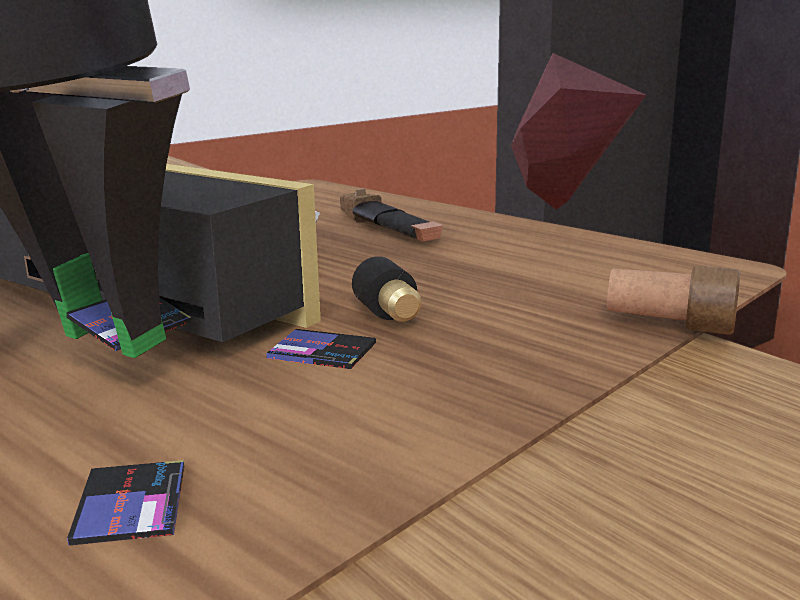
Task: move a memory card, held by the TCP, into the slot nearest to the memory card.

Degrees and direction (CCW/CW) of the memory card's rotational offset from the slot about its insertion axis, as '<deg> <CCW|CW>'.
16 CW
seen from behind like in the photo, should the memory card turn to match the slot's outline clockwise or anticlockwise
anticlockwise
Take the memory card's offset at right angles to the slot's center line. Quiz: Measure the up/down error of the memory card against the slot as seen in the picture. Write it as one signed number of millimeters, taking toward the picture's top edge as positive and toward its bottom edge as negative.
+2.1 mm
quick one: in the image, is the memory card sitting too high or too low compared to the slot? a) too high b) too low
a
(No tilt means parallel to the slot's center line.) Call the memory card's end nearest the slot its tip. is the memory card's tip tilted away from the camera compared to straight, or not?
yes
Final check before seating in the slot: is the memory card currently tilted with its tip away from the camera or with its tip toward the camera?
It is tilted with its tip 2° away from the camera.
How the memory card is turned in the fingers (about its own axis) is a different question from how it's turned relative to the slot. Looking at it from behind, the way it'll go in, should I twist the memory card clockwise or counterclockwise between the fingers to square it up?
counterclockwise
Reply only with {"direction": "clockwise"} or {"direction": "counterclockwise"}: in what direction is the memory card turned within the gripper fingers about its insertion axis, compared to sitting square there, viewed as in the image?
{"direction": "clockwise"}
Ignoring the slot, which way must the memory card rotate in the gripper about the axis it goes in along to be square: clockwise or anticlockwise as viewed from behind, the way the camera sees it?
anticlockwise
